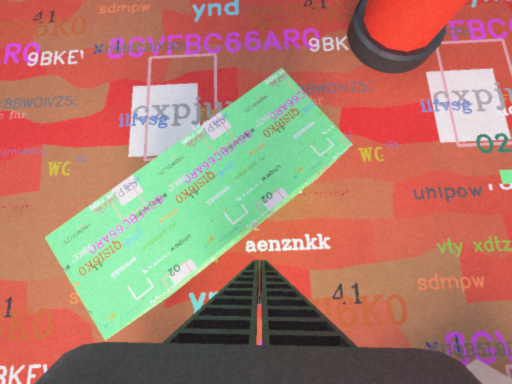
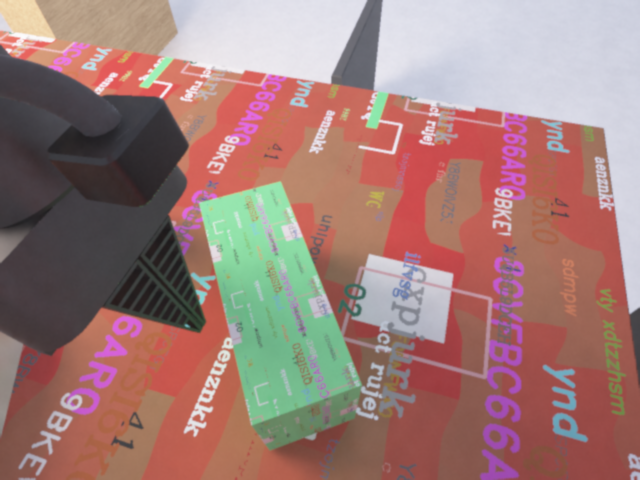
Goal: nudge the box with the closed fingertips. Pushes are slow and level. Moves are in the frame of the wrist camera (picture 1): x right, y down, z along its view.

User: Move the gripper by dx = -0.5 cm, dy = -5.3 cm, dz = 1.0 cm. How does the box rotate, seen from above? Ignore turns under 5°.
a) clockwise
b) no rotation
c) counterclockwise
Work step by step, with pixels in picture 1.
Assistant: The push goes from (259, 264) to (253, 188).
In picture 1, it goes mostly up.
The center of mass is at (216, 200).
The push's line passes right of the center of mass.
Pushing up, right of the center of mass, turns it counterclockwise.
Answer: c
